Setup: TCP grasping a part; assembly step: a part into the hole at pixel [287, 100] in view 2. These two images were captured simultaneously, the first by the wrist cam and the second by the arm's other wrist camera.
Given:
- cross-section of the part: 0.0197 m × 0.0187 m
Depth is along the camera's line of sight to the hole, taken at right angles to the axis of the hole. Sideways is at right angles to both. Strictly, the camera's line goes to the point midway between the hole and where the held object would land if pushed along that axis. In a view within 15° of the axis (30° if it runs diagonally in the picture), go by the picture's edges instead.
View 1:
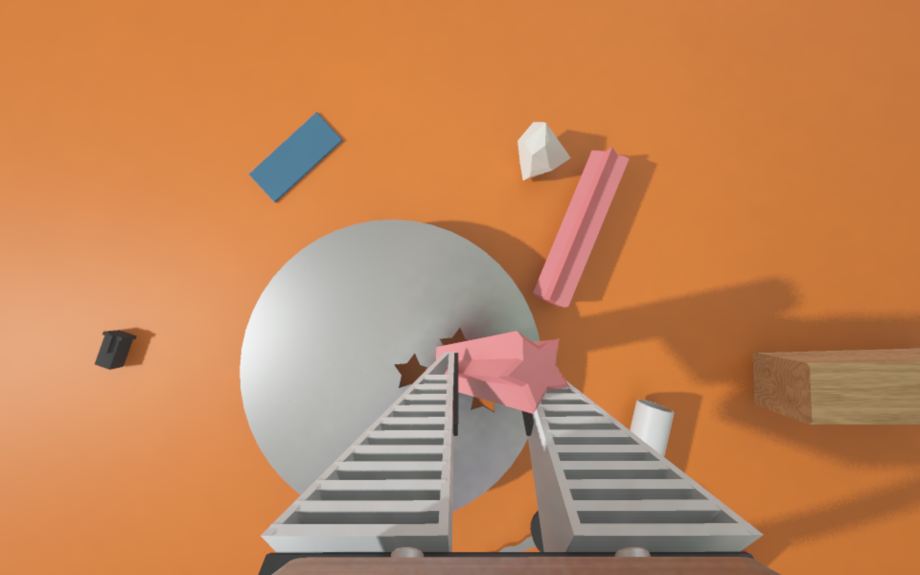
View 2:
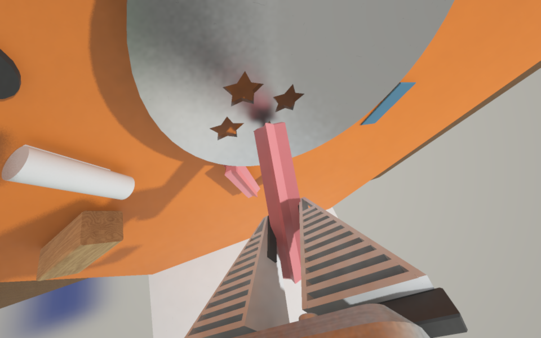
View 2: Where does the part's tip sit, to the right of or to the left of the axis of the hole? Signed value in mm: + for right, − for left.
-16.0

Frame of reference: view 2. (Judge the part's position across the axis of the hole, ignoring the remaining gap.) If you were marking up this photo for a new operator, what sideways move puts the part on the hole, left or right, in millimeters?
Right, 16.0 mm

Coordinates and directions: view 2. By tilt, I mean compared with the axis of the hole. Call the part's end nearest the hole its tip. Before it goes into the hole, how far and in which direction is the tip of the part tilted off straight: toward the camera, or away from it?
15° toward the camera

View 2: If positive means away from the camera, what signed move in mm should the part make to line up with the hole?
-7.8 mm

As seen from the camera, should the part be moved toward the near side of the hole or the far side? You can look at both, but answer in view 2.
near

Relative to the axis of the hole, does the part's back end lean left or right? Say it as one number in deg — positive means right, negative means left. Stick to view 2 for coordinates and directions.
-15

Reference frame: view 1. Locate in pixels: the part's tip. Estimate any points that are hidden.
[445, 365]

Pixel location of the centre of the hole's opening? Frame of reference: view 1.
[412, 373]

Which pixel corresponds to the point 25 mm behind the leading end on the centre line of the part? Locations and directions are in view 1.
[460, 366]

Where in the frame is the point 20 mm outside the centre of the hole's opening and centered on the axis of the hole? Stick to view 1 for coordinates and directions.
[405, 384]

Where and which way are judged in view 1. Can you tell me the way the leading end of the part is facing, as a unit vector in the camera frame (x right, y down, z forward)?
[-0.30, 0.22, 0.93]

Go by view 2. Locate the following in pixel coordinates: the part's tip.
[270, 126]

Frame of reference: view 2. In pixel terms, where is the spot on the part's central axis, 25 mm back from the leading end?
[277, 166]

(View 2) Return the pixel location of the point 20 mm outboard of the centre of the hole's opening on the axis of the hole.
[302, 126]

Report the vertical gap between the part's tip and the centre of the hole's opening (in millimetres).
4.4

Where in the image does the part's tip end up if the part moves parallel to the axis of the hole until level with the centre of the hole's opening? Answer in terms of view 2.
[267, 121]

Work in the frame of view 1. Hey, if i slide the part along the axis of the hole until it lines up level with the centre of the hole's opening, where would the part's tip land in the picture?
[445, 364]

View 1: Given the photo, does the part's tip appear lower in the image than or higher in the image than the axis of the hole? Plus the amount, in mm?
4.7 mm higher
